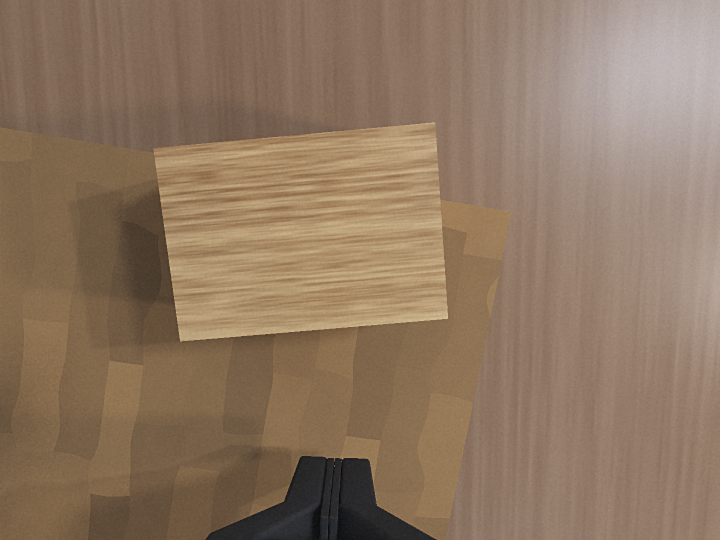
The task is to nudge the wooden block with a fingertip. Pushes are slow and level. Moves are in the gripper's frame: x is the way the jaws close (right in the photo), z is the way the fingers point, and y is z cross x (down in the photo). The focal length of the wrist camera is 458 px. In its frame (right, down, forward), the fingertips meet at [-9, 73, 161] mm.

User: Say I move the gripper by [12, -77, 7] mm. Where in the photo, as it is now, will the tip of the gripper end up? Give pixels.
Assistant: [378, 260]

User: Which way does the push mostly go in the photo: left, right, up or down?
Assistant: up

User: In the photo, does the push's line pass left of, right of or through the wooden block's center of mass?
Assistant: Right of it

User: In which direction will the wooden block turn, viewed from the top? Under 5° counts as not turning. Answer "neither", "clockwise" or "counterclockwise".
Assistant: counterclockwise
